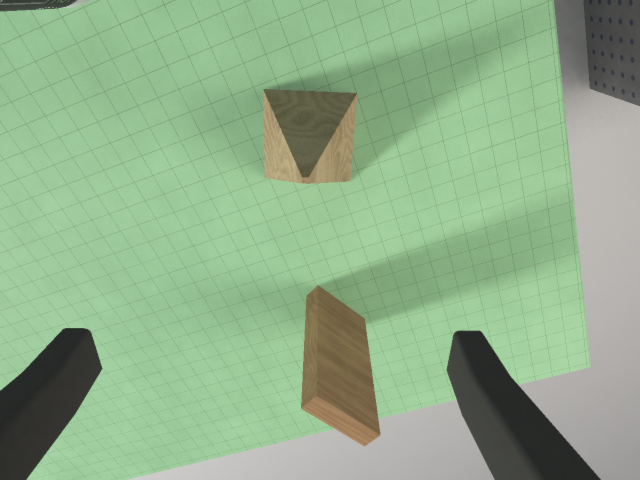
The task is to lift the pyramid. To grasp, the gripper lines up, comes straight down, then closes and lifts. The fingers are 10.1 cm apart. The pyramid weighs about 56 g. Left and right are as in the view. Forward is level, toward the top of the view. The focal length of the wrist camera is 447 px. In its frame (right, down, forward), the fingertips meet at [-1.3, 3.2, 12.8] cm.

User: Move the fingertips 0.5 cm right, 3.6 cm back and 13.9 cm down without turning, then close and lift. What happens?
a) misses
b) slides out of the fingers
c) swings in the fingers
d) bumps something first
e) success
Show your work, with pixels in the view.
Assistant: Open fingertips: [221, 233] and [391, 234]
Their height above the table: 5.3 cm
Way in: clear.
Between the pads: nothing. They close 2.5 cm to the side of it.
Answer: a

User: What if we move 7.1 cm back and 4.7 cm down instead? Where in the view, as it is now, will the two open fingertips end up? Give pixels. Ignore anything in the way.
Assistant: [180, 397] and [401, 398]

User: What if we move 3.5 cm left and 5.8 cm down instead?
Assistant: [72, 249] and [324, 250]
